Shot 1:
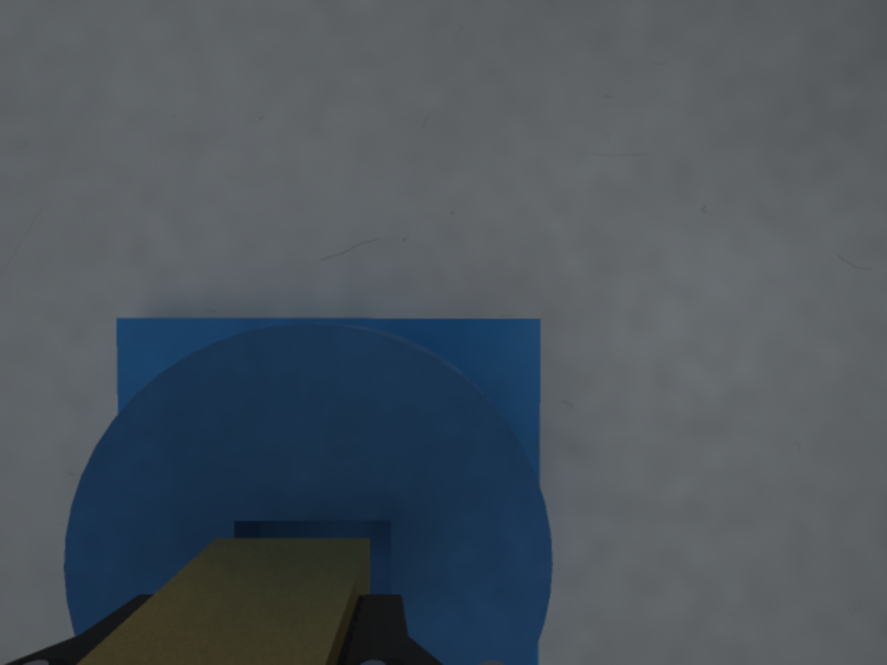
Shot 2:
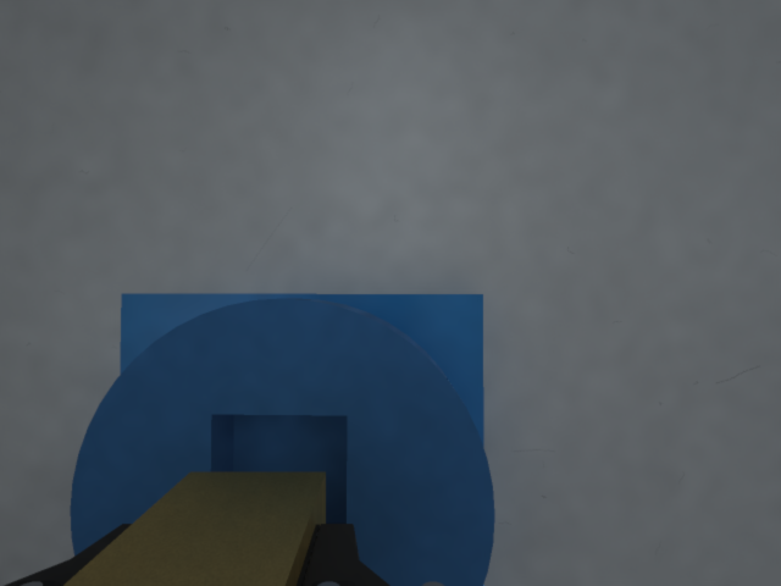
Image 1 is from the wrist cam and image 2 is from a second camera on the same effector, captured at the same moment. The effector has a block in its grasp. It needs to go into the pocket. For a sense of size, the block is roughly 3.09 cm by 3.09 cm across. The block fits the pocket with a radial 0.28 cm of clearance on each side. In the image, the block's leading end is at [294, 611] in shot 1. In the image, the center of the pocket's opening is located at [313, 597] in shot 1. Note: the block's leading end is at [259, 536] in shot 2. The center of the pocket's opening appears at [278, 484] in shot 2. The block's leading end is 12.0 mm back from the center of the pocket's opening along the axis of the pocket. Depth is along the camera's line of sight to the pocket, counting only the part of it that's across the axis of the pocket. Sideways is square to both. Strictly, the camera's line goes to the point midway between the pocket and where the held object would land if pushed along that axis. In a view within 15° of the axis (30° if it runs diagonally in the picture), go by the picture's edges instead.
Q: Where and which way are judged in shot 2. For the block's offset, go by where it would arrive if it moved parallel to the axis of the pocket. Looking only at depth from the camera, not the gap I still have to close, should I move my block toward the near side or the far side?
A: Toward the near side.

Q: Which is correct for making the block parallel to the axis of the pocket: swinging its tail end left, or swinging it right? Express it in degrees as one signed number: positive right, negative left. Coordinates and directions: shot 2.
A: -1.5

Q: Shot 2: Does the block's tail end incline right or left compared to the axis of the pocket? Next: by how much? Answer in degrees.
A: Right, 1.5 degrees

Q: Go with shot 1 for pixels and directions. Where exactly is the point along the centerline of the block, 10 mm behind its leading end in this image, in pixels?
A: [273, 652]

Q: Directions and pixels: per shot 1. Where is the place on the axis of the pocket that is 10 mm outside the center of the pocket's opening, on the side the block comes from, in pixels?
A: [298, 631]

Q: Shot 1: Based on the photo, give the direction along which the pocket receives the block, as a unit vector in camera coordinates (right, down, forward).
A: [-0.02, -0.02, 1.00]

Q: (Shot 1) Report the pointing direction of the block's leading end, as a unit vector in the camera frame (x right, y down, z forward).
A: [0.00, 0.00, 1.00]

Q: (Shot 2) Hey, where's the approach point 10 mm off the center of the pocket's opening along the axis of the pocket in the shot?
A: [263, 506]

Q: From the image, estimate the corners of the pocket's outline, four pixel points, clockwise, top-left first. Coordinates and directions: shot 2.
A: [211, 414], [347, 415], [346, 554], [209, 552]

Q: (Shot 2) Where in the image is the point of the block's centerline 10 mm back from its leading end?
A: [240, 572]

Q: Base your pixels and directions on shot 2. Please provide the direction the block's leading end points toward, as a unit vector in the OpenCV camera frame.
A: [0.00, 0.00, 1.00]

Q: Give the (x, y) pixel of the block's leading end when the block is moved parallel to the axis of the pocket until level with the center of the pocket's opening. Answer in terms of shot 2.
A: [277, 505]

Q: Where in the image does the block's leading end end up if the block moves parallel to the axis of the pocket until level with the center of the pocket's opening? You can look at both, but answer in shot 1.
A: [313, 573]
